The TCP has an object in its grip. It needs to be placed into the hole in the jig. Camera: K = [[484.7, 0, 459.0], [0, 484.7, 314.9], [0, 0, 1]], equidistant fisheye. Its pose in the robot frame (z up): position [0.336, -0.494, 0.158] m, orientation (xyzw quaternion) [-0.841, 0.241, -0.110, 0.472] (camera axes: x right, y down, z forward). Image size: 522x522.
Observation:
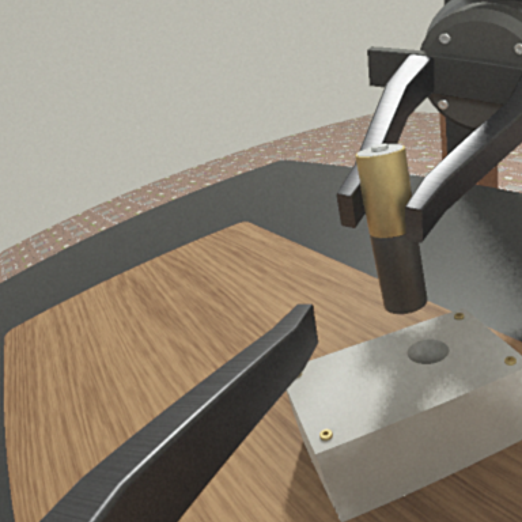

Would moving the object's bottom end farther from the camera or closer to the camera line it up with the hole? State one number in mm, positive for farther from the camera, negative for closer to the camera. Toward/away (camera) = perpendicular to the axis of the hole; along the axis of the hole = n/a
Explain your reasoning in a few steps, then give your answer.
Leading end at [405, 303], hole at [428, 351]
Gap along the axis ≈ 26.7 mm
Pushed straight in, it lands at [413, 369]
Its miss has a component of 16.1 px closer to the camera
Scale that way ≈ 1.67 px/mm
Offset = 16.1 / 1.67 = 9.6 mm
So: 9.6
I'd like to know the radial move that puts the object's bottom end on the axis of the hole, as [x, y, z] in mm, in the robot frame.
[9.2, 6.6, 0.0]
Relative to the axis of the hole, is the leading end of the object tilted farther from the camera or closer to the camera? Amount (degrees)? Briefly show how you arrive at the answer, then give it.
If it were straight, the object would be seen about 60° from end-on
It's seen about 61° from end-on
Its upper end leans 61 - 60 = 1° farther from the camera, so its leading end points closer to the camera
So: 1° closer
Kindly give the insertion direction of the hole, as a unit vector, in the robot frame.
[0.00, 0.00, -1.00]
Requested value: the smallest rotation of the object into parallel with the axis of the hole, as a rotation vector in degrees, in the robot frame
[2, 2, 0]
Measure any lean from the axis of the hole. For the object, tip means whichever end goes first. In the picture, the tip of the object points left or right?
right
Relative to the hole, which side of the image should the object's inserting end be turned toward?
Left
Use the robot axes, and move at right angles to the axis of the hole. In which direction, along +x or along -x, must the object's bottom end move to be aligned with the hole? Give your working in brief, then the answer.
Move right ≈ 5.8 mm, along [0.92, -0.39, 0.00]
Move farther from the camera ≈ 9.7 mm, along [0.39, 0.92, 0.00]
x: 5.8 × 0.92 + 9.7 × 0.39 = 9.1 mm
So: +x
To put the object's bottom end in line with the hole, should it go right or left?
Right
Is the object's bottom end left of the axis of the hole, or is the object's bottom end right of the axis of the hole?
Left
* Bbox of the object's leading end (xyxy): [384, 292, 427, 315]
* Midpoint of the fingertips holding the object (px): [379, 217]
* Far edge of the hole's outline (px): [426, 339]
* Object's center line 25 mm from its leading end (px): [393, 231]
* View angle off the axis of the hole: 54°
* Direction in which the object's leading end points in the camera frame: [0.10, 0.85, 0.51]
